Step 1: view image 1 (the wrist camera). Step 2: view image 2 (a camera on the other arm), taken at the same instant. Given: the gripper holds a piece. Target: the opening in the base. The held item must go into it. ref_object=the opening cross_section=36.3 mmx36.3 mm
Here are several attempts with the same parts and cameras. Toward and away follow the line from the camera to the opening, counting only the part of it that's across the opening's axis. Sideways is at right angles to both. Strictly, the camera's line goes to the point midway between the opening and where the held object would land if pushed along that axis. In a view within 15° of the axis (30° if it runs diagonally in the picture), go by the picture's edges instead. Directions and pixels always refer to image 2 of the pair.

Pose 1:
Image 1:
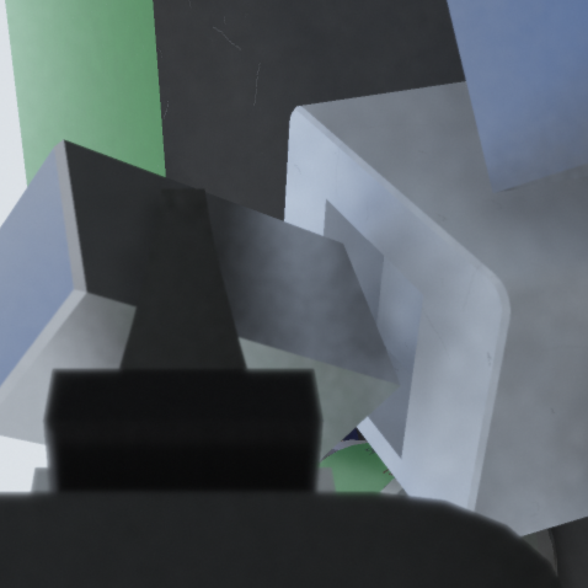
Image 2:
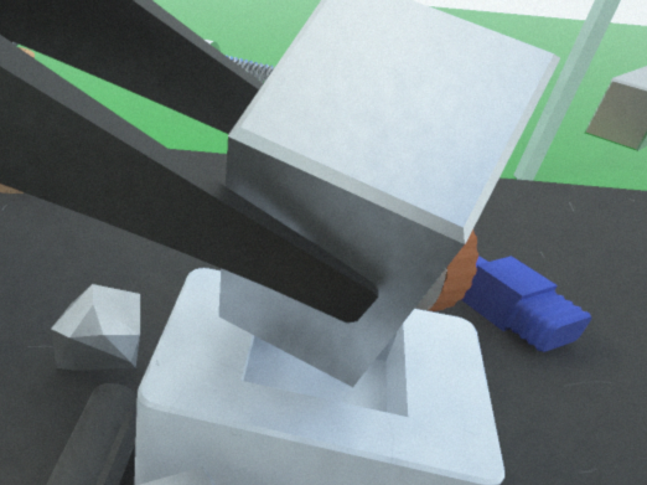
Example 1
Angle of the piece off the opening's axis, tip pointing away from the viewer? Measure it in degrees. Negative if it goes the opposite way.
+29

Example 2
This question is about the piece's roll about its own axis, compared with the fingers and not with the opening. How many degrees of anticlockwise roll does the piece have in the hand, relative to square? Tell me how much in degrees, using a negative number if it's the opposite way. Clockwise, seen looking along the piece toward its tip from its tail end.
-16

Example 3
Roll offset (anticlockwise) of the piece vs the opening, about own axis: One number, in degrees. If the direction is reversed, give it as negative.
-17

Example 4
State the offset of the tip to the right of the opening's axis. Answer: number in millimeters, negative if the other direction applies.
-5.7

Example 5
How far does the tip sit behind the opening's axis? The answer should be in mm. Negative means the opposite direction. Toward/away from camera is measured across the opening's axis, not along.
+2.8

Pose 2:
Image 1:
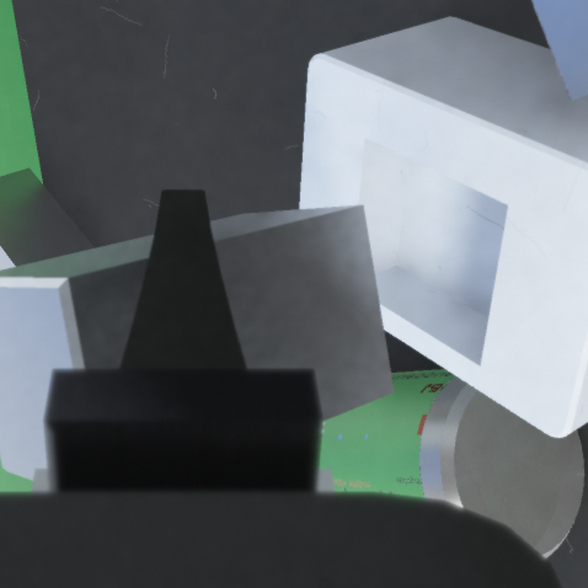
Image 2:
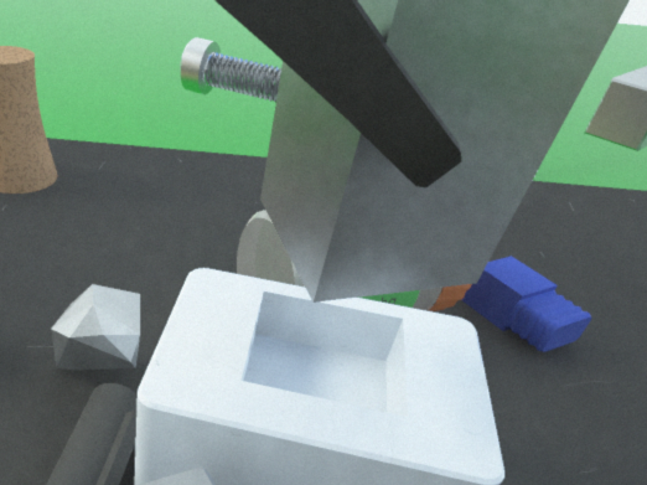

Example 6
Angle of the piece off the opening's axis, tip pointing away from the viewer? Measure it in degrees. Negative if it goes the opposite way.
+7

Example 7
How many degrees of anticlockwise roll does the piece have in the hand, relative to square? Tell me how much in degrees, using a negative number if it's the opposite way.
+26

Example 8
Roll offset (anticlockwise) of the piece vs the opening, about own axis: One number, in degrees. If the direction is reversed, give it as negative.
+26

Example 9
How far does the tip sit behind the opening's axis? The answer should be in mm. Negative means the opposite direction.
+0.1

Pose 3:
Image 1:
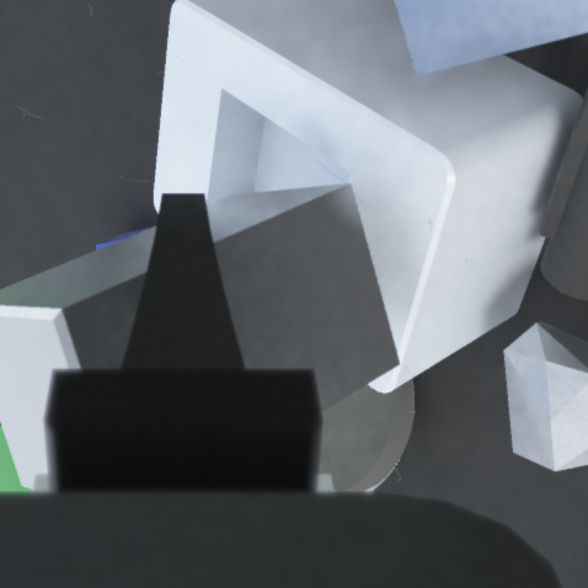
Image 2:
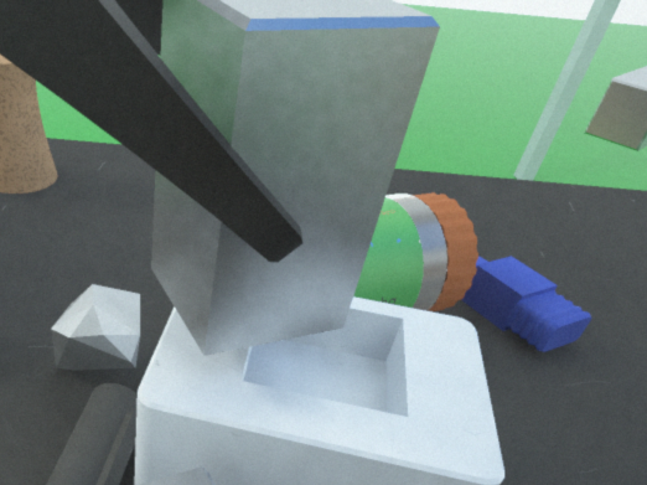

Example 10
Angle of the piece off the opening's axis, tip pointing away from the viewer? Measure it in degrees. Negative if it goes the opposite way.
0

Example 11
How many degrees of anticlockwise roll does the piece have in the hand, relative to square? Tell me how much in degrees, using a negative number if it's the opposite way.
+26

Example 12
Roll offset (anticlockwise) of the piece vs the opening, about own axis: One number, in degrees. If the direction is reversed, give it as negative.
+35

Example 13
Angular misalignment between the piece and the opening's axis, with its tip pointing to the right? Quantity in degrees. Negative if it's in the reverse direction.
0

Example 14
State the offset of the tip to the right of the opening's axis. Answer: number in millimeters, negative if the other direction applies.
-21.9

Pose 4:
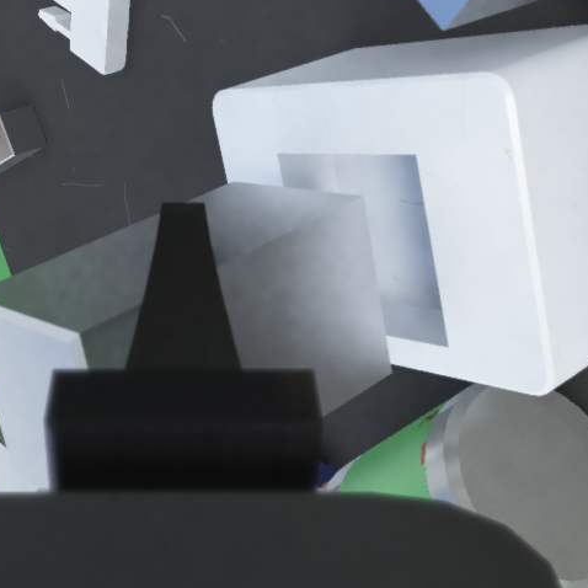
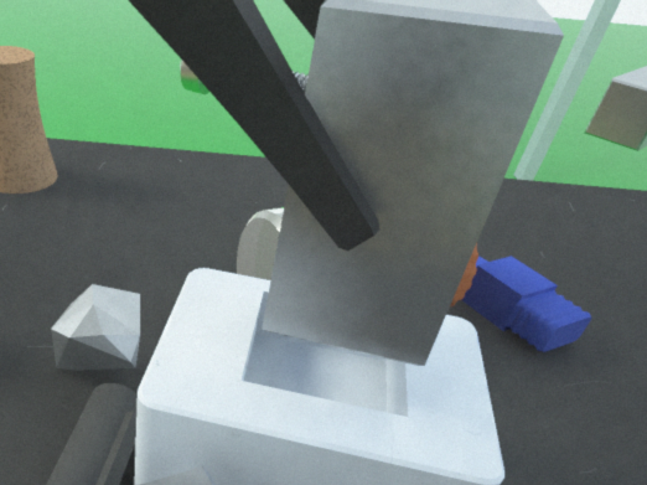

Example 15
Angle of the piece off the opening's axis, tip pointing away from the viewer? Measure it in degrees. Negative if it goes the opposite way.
-1

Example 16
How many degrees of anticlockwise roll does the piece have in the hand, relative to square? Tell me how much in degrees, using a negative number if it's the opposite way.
+17

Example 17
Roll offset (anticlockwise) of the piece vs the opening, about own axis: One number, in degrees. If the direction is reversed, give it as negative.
-3

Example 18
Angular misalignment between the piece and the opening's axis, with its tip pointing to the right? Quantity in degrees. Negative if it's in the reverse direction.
+1

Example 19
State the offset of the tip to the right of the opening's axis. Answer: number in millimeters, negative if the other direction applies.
+1.5

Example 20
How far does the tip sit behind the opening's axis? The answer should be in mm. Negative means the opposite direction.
+1.7
